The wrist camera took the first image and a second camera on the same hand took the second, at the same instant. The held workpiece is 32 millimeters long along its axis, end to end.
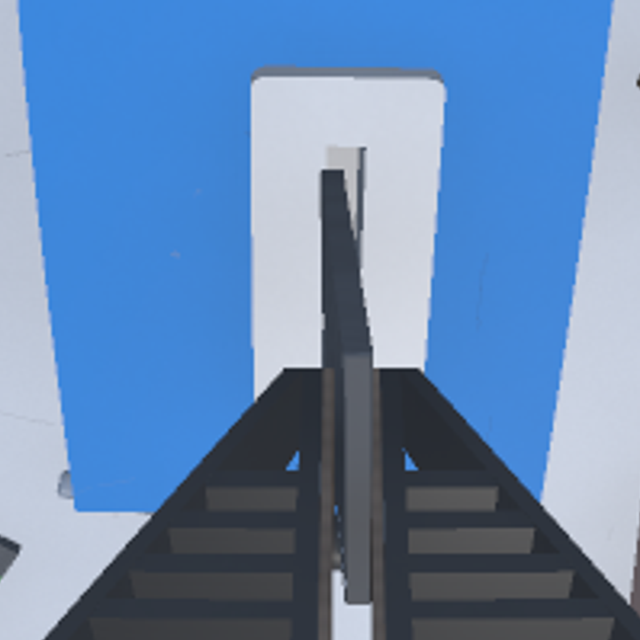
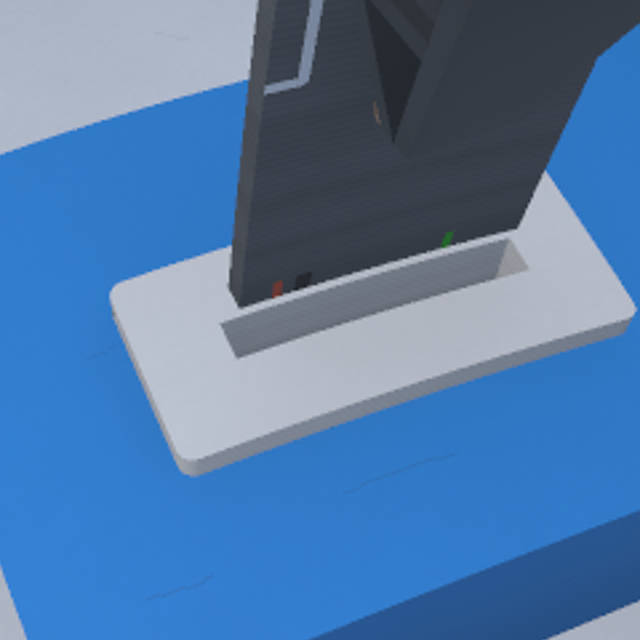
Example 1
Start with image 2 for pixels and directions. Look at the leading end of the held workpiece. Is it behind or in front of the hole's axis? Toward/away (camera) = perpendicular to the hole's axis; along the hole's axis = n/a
behind
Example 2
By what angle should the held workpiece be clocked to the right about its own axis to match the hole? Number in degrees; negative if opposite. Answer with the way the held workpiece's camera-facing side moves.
-1.8
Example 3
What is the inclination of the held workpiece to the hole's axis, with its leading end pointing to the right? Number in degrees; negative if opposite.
-3.5
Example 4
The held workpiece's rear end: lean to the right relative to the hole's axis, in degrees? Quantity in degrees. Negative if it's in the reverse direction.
3.5
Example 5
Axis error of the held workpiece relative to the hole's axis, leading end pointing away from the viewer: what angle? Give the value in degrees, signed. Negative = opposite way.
0.3
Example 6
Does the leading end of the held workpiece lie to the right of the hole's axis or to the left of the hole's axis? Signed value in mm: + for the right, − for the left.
-0.6
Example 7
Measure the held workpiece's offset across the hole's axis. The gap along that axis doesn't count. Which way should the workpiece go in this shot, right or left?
It should go right.
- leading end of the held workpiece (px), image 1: (332, 283)
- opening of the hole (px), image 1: (342, 264)
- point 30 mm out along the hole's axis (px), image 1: (352, 457)
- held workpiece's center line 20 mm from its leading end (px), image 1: (347, 400)
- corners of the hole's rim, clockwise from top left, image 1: (326, 146), (365, 146), (356, 370), (321, 370)
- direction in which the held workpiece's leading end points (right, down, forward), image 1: [-0.07, -0.60, 0.80]
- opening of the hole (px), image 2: (380, 292)
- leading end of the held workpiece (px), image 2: (379, 255)
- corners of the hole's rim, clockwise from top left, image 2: (219, 323), (509, 237), (530, 269), (236, 359)
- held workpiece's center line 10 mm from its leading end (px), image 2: (403, 171)
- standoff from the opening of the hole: 3.6 mm
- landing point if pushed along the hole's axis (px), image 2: (373, 283)
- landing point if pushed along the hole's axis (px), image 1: (332, 264)
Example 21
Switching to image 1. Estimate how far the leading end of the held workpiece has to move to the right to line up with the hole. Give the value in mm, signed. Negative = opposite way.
1.0
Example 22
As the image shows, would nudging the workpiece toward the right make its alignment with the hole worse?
No
